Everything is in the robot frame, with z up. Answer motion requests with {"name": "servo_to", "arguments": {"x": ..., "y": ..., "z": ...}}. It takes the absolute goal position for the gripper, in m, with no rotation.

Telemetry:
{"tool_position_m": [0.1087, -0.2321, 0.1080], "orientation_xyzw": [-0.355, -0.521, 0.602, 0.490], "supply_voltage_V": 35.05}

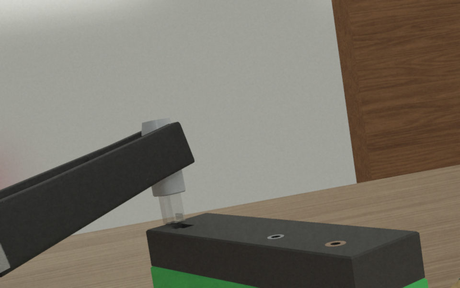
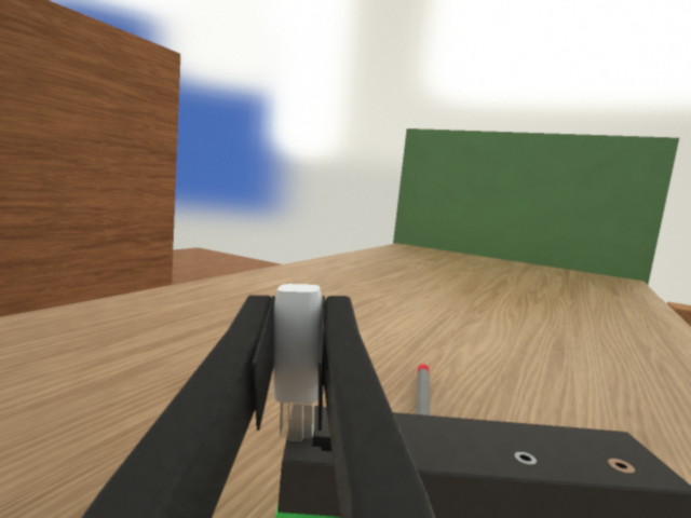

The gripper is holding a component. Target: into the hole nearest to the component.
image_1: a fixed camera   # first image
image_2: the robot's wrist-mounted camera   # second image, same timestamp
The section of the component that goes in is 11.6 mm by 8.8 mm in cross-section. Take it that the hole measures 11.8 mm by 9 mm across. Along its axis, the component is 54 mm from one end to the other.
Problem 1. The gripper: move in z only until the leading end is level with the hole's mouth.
{"name": "servo_to", "arguments": {"x": 0.1087, "y": -0.2321, "z": 0.1075}}
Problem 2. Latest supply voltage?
35.05 V
